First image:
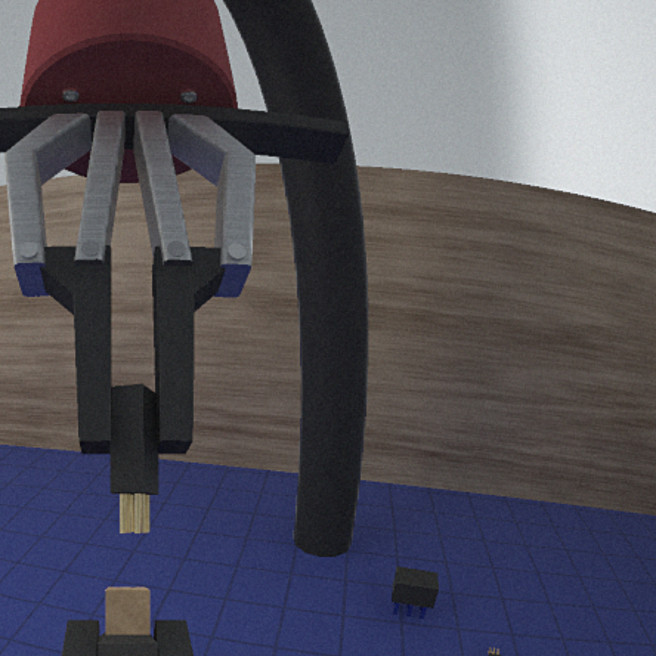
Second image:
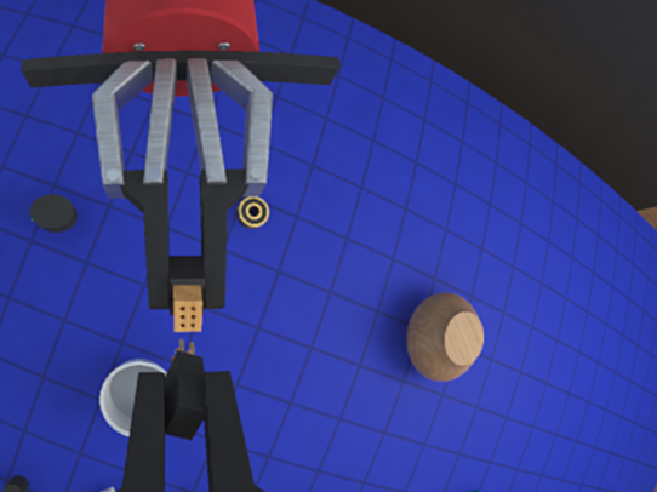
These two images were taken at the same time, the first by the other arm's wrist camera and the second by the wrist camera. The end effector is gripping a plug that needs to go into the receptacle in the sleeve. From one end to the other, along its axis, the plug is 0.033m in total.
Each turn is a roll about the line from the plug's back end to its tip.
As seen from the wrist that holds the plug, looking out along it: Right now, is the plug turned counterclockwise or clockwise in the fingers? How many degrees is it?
21° clockwise
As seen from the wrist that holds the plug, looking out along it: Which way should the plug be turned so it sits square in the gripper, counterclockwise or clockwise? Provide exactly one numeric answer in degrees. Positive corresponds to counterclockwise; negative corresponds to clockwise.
21
